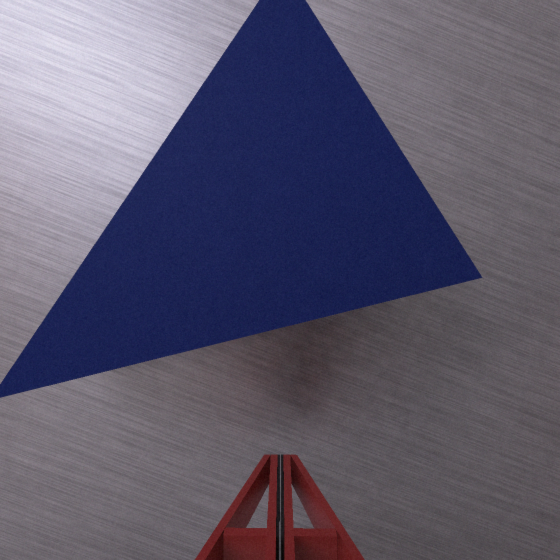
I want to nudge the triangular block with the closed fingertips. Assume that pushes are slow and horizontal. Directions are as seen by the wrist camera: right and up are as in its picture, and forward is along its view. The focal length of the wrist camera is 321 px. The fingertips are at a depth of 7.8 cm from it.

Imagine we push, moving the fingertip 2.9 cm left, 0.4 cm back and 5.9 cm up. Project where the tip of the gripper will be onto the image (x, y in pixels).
(154, 220)

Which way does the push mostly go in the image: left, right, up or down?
up

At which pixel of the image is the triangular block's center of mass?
(254, 228)

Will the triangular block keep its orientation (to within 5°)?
No.
